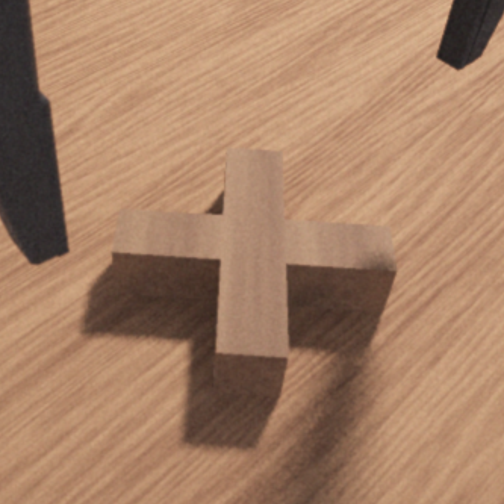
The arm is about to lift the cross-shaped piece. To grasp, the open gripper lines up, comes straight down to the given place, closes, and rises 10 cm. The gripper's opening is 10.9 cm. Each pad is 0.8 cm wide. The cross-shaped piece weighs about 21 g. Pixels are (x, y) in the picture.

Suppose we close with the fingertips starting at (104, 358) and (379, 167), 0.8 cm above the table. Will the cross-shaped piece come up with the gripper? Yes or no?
Yes
